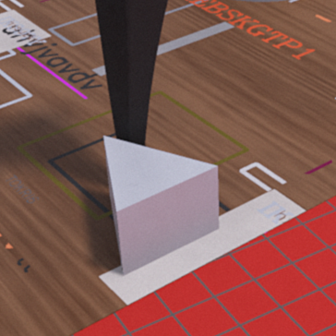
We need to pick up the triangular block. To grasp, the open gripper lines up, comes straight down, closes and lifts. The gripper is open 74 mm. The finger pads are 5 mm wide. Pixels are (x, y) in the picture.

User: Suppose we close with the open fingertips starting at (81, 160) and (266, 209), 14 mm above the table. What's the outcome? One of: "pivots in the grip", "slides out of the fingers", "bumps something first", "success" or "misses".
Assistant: success
